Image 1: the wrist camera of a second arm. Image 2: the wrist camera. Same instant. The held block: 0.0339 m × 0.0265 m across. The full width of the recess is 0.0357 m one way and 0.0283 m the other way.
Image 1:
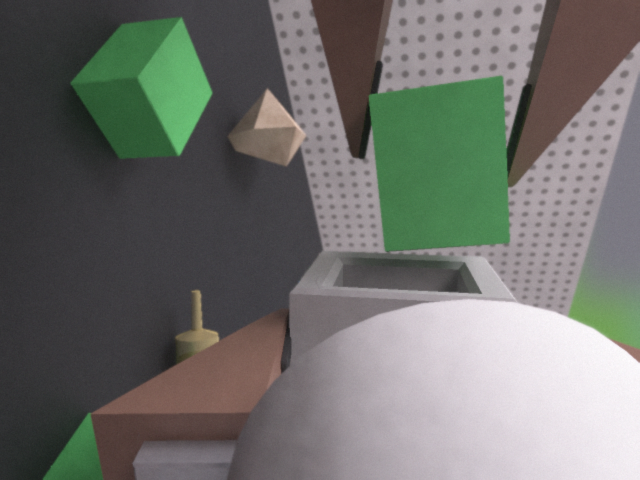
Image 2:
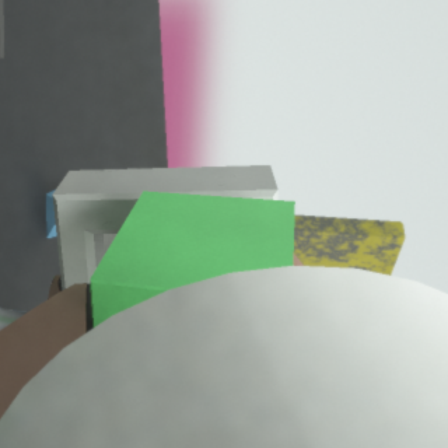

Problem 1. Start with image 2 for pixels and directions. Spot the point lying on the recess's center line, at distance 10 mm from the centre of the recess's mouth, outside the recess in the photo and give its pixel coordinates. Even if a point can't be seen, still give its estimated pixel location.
[162, 306]

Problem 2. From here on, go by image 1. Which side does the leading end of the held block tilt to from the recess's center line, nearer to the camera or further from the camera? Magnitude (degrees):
Further, 3 deg

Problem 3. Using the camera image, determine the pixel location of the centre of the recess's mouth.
[400, 272]

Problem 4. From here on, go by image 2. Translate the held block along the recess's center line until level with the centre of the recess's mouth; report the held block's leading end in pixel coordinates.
[215, 235]

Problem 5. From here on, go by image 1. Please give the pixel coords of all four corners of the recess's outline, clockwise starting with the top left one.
[343, 258], [458, 263], [472, 291], [330, 284]

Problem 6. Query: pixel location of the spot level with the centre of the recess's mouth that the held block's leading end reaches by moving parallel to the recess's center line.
[442, 262]

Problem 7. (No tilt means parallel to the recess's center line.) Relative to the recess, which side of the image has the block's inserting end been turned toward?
Right

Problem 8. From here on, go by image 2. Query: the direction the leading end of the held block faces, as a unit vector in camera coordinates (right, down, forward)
[0.29, -0.35, 0.89]

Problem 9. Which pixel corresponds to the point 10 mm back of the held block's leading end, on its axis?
[210, 268]

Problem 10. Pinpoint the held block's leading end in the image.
[215, 248]

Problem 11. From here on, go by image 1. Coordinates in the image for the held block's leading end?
[443, 236]

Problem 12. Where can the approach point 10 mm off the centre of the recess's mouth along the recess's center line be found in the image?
[401, 238]

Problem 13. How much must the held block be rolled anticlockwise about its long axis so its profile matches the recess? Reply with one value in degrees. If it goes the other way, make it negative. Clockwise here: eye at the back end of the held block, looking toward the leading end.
3

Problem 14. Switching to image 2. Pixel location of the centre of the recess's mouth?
[165, 288]

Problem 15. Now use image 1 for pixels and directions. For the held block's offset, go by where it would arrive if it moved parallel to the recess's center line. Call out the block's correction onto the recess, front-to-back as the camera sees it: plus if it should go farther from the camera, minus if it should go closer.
-15 mm

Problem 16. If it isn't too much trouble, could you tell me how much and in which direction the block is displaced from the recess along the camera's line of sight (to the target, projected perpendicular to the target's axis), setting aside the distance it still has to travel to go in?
15 mm away from the camera

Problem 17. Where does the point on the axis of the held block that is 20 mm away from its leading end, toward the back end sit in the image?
[439, 171]
